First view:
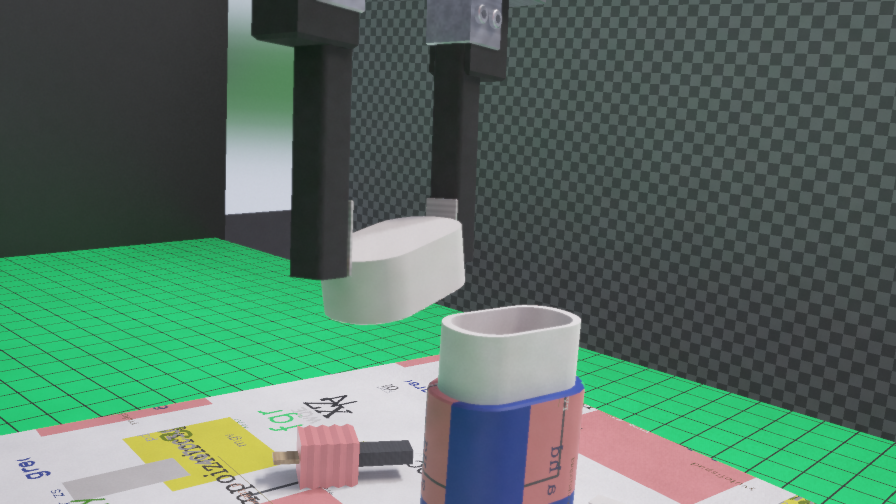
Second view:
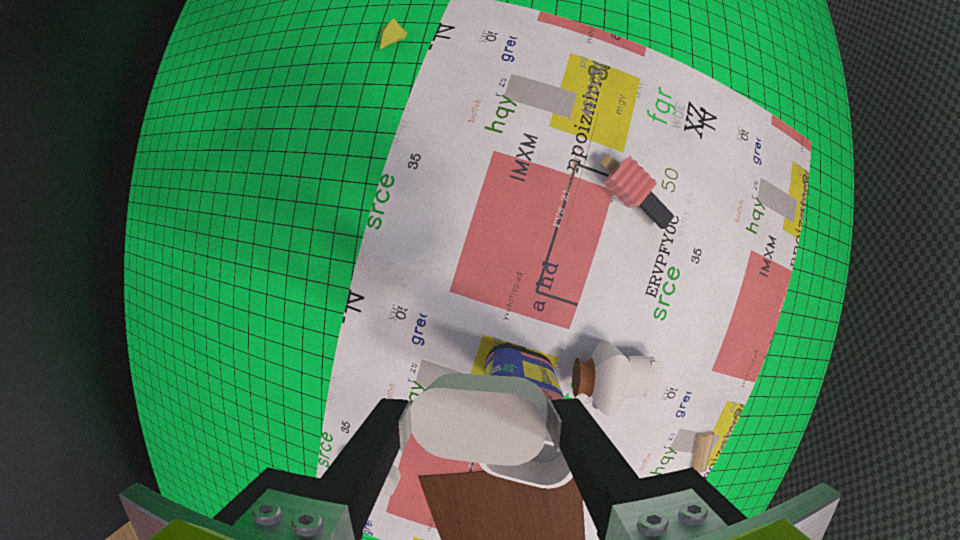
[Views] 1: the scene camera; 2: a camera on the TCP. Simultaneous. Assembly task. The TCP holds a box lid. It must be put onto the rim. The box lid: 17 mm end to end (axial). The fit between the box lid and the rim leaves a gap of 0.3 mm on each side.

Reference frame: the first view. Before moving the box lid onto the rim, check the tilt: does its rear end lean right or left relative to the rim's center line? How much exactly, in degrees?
left, 7°

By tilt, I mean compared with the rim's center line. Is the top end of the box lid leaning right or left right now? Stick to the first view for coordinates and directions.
Left

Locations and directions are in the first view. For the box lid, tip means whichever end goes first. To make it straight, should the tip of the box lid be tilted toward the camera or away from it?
The tip should be tilted 5° toward the camera.

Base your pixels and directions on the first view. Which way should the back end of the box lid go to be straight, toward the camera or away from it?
Away from the camera, by 5°.

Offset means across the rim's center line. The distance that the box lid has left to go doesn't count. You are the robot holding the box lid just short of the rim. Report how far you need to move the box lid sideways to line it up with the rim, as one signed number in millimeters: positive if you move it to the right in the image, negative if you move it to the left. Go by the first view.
+32.2 mm

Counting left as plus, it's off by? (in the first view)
32.2 mm

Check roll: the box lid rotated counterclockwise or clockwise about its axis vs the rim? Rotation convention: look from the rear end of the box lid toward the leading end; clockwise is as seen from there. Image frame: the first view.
counterclockwise

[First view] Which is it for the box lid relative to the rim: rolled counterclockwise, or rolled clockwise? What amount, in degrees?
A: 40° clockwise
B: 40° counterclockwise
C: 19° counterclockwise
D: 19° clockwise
C
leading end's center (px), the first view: [397, 295]
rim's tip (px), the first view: [512, 319]
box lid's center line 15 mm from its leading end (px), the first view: [392, 243]
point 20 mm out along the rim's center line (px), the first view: [518, 248]
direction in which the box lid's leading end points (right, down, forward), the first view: [0.07, 0.96, 0.28]
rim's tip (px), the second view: [529, 461]
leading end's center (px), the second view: [485, 408]
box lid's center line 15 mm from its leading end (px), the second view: [476, 426]
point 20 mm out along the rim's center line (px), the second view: [531, 492]
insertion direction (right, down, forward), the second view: [0.07, -0.08, 0.99]
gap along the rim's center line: 4.7 mm
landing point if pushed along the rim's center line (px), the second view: [486, 403]
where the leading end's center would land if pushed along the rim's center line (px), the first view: [396, 312]
